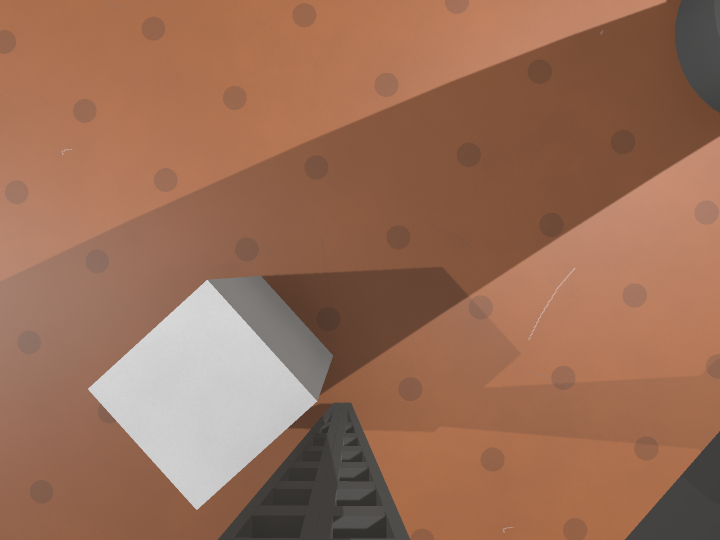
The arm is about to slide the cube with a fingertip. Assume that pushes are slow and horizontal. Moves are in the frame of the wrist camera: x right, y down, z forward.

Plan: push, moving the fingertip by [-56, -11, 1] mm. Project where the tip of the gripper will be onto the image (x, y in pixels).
[222, 391]

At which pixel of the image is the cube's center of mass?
[235, 368]

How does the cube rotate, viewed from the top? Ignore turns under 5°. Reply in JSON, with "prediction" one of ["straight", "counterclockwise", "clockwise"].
{"prediction": "clockwise"}

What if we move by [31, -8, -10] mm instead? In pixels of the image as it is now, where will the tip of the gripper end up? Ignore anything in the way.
[412, 408]
